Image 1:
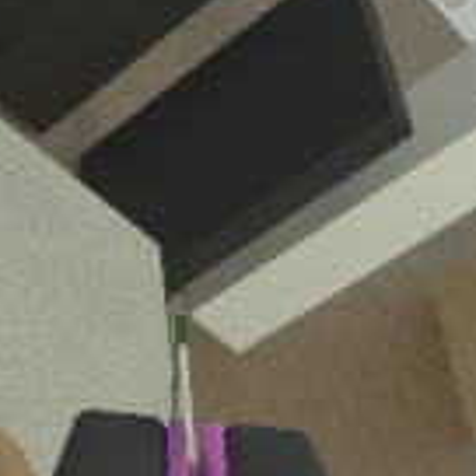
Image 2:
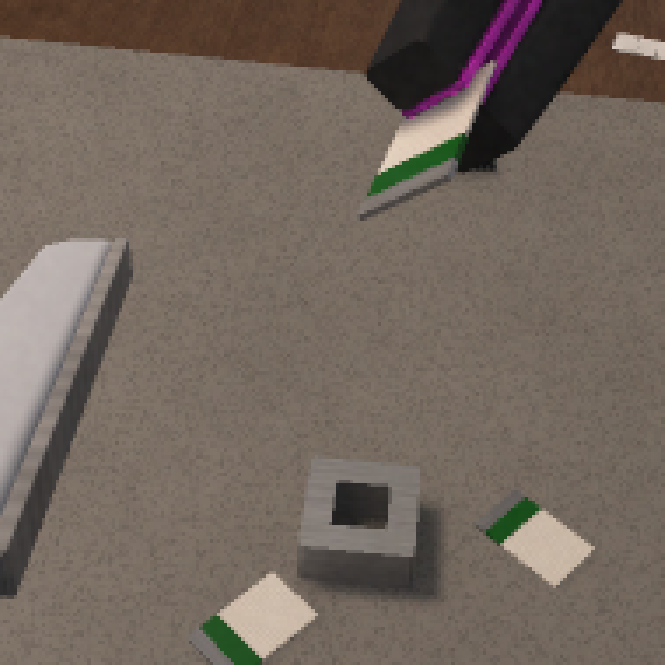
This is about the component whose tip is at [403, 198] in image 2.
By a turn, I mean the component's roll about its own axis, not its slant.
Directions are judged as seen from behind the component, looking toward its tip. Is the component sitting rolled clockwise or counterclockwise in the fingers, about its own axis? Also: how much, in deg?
5 degrees counterclockwise

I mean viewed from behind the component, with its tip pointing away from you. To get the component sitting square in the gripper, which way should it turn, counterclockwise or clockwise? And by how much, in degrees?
5 degrees clockwise

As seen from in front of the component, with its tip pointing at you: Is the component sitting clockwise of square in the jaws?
yes

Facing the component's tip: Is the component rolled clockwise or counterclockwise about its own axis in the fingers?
clockwise
